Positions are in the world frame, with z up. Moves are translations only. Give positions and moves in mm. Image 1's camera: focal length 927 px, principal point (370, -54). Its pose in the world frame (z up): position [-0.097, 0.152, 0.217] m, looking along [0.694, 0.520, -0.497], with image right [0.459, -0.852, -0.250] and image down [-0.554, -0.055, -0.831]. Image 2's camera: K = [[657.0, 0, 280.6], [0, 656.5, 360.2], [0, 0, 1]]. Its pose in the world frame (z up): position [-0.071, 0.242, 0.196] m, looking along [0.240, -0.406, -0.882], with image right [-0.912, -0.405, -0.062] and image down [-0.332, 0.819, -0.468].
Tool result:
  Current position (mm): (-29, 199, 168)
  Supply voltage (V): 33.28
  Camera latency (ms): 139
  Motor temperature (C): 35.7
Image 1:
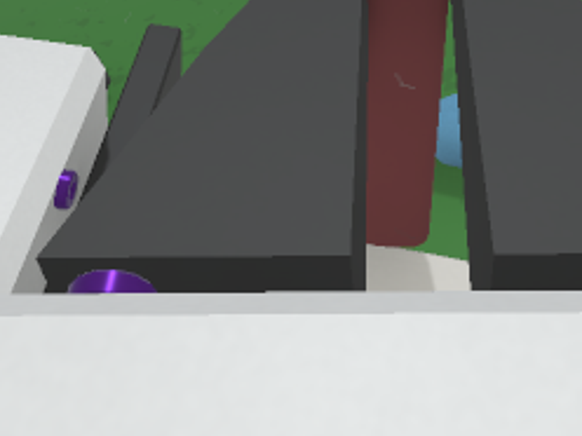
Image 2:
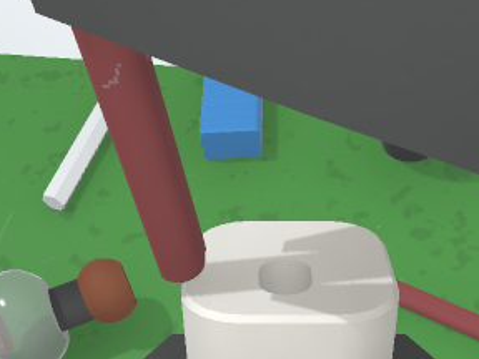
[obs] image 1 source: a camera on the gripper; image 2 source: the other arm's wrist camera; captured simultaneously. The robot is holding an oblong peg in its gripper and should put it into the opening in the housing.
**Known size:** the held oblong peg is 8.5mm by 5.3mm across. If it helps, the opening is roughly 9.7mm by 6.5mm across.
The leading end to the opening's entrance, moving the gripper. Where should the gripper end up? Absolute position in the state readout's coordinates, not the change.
(-40, 194, 164)
